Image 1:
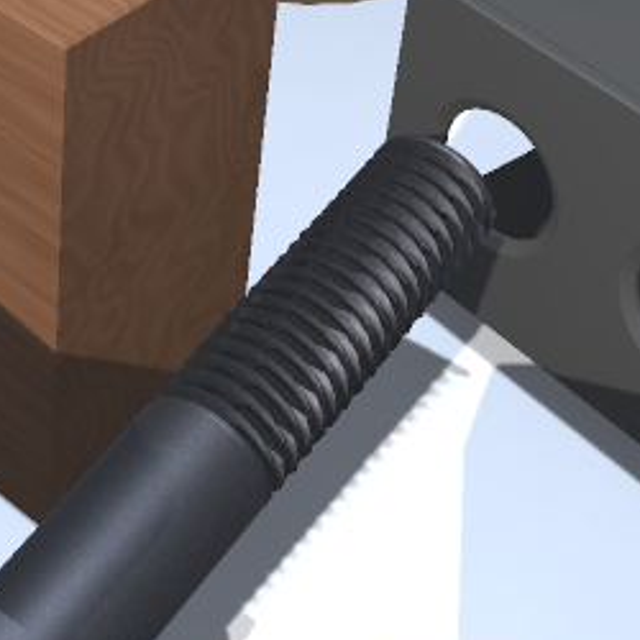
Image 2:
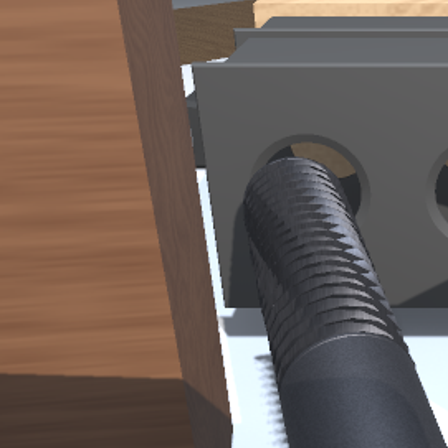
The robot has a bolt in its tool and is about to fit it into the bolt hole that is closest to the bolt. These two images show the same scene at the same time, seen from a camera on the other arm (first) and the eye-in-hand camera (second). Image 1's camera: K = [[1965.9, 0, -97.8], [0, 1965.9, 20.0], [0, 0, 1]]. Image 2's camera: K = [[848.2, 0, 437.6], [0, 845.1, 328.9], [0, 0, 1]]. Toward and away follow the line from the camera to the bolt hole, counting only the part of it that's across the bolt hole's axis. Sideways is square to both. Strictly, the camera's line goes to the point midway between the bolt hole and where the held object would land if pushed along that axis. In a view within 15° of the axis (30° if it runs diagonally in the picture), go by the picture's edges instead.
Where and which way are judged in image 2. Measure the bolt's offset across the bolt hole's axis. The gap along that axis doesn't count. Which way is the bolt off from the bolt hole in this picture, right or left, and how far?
Left, 2.5 mm

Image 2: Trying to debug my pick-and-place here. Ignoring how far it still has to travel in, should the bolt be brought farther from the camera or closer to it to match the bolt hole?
Farther

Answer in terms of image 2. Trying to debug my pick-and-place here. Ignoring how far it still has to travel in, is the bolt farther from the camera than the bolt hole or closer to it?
Closer

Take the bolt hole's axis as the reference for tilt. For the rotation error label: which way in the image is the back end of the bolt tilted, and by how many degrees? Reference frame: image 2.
Right, 17°

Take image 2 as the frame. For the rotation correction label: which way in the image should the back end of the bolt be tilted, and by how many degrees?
Left, 17°
